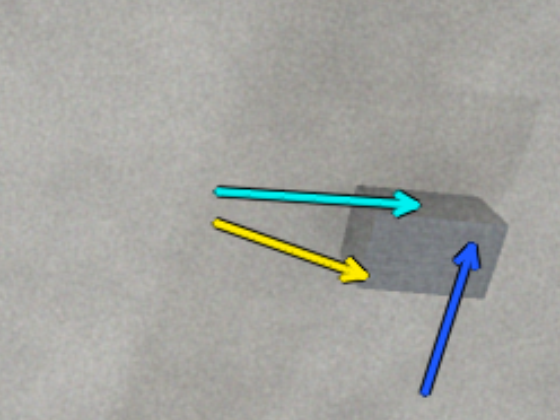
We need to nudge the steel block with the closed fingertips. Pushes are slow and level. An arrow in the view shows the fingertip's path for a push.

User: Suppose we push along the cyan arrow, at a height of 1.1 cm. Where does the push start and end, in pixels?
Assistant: From (218, 191) to (415, 204)

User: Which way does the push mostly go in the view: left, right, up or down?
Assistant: right

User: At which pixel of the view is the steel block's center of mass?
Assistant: (419, 241)

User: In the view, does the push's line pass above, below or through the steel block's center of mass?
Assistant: Above it

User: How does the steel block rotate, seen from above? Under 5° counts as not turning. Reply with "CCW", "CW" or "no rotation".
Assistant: CW
